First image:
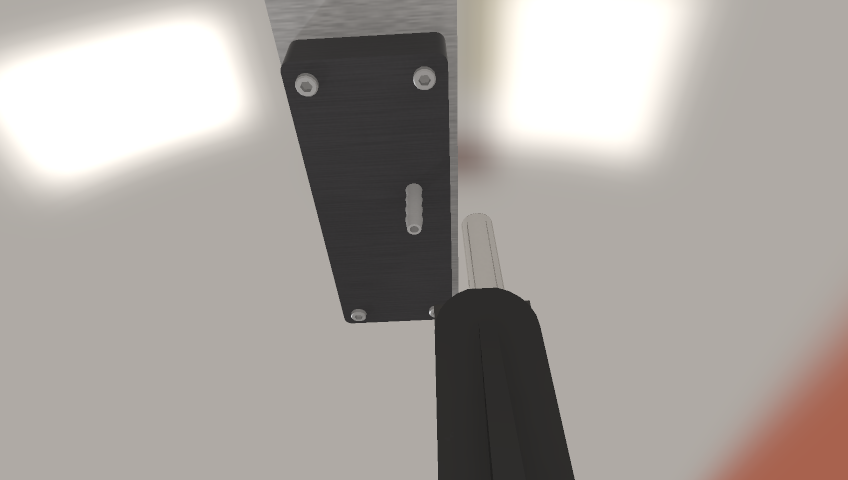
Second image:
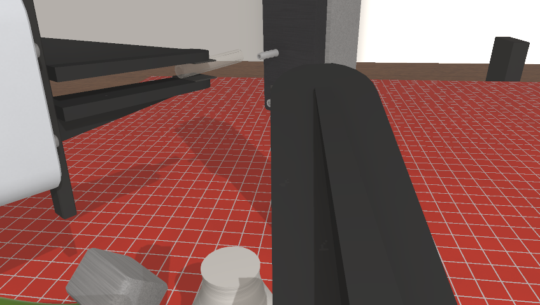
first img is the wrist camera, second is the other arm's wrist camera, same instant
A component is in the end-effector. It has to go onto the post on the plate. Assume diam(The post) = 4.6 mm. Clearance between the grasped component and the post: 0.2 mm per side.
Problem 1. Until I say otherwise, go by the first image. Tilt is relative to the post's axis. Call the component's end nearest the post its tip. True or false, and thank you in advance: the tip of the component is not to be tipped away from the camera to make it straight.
True
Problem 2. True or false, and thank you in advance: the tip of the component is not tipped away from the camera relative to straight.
False
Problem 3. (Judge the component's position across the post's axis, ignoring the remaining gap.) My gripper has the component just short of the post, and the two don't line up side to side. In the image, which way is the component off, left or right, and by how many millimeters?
Right, 15.8 mm
